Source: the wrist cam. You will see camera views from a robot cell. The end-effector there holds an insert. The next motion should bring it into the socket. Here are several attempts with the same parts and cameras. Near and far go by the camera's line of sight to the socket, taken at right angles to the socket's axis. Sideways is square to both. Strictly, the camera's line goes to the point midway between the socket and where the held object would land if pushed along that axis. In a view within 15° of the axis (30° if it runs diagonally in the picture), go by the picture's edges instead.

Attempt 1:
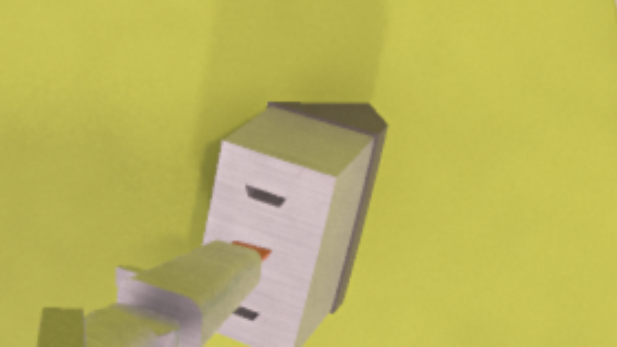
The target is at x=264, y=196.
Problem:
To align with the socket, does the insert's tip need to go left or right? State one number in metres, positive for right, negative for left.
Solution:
-0.006

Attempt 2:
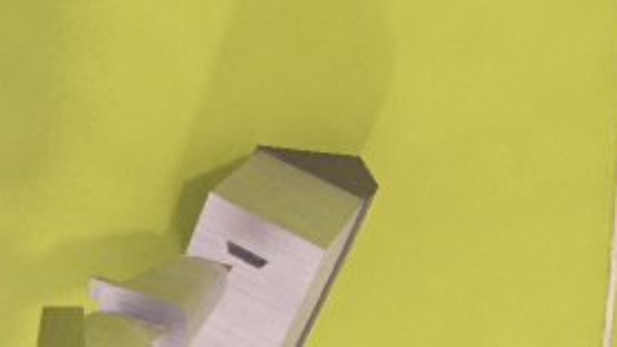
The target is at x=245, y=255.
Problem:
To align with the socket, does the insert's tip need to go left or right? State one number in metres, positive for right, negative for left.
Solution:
0.003
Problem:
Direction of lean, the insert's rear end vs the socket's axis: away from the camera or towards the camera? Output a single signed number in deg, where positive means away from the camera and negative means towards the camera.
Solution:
-8

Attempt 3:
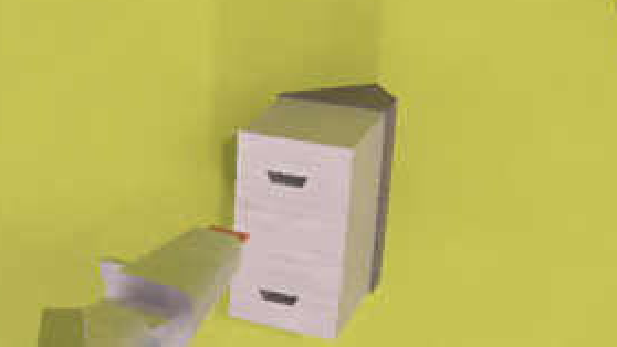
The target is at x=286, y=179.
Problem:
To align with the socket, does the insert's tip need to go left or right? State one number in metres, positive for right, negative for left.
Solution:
0.000
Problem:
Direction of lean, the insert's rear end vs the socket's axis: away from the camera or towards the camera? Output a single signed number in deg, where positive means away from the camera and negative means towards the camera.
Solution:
0

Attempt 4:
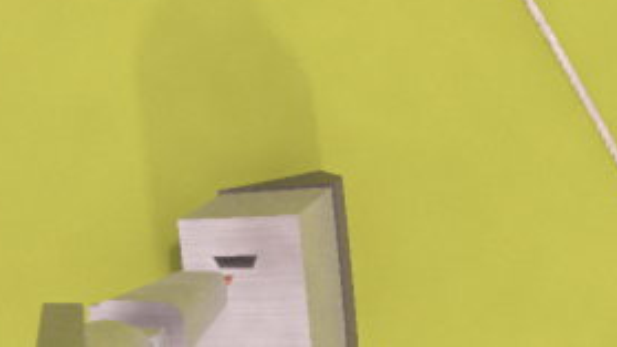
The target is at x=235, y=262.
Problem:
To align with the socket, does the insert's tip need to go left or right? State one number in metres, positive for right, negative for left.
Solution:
0.000
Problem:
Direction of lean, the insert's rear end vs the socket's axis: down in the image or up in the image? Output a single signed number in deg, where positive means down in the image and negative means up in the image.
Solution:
0

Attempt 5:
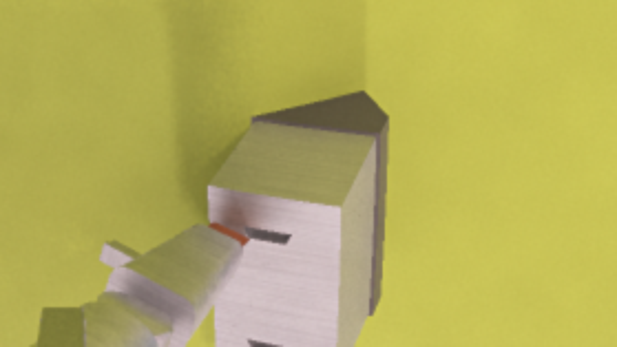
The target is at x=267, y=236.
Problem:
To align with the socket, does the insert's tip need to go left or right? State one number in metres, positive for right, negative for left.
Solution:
0.006
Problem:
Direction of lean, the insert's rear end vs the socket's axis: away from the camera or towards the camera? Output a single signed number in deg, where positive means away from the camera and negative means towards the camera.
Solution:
-9

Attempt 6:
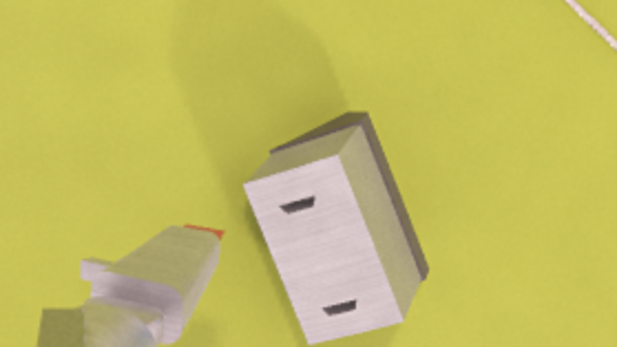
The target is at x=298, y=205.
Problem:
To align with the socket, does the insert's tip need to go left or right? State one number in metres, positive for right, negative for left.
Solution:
0.003
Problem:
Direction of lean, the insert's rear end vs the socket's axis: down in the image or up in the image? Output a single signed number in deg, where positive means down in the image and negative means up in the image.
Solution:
2

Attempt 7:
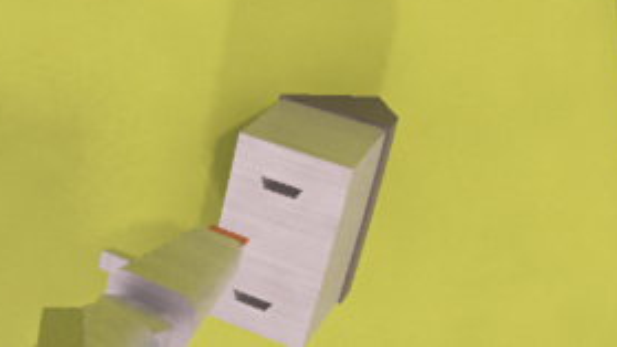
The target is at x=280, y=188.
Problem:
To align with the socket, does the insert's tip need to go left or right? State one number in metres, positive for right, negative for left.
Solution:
0.000
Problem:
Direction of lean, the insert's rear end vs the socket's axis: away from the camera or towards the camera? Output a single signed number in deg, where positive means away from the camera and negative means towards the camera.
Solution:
0

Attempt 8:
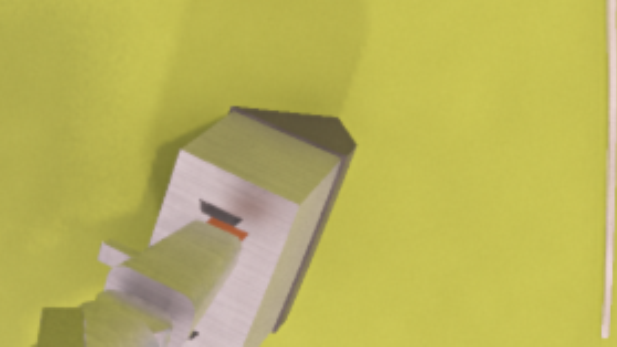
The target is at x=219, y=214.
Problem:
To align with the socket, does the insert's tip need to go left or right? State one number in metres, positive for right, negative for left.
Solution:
-0.003
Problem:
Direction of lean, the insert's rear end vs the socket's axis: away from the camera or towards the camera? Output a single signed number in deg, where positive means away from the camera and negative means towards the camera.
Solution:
0
